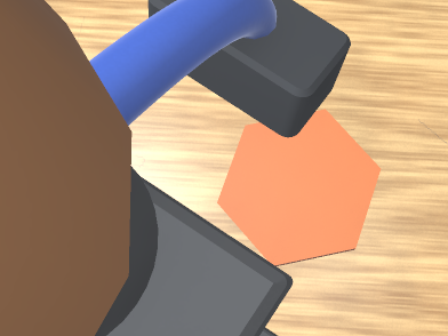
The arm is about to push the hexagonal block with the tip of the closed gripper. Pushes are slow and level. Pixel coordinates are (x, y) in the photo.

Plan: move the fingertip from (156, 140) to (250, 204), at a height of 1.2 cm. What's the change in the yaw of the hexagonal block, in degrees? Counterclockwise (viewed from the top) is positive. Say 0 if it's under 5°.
16
